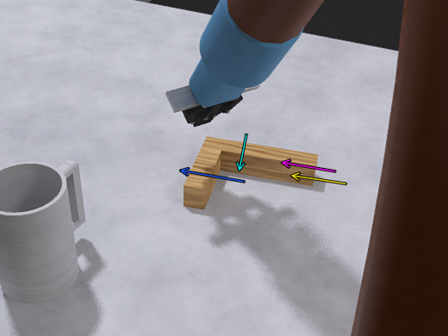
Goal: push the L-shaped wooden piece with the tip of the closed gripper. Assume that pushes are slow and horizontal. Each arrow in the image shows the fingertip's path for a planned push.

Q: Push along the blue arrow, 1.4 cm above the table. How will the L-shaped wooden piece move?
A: It slides, and turns clockwise by about 20° (seen from above).
